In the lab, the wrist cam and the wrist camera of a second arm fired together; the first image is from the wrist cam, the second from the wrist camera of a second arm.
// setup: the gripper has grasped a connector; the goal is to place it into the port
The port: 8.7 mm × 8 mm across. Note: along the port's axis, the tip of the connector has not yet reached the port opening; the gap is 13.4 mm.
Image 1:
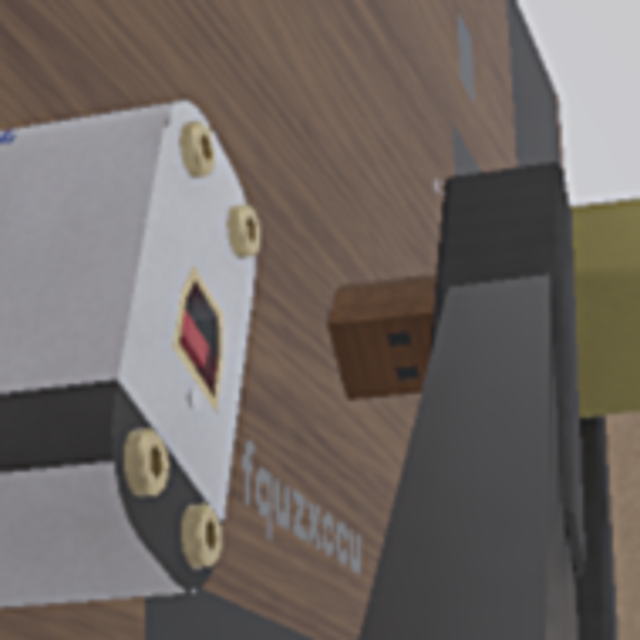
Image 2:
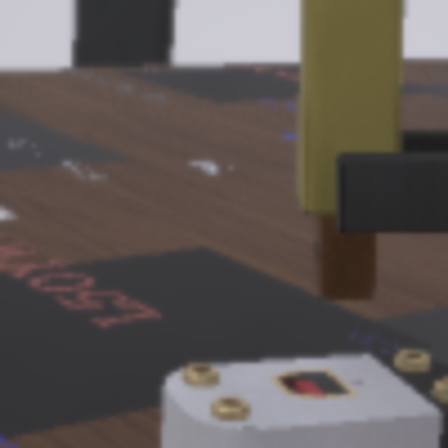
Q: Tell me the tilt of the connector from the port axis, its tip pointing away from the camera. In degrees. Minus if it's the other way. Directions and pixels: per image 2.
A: -3
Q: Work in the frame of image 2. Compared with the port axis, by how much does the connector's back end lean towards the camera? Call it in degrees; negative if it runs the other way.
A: -3
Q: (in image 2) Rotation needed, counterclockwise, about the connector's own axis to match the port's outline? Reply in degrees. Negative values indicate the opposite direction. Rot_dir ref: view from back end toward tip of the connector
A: +18
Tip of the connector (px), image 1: [340, 336]
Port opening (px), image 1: [201, 334]
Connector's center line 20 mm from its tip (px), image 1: [578, 310]
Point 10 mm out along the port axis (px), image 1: [309, 321]
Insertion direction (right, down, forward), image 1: [-0.95, 0.13, 0.28]
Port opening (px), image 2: [311, 384]
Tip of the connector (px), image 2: [344, 293]
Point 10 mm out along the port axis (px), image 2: [317, 315]
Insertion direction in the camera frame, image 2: [-0.08, 0.97, 0.25]
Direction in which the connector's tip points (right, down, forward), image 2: [-0.02, 0.98, 0.20]
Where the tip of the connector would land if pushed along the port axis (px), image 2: [335, 386]
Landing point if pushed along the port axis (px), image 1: [191, 354]
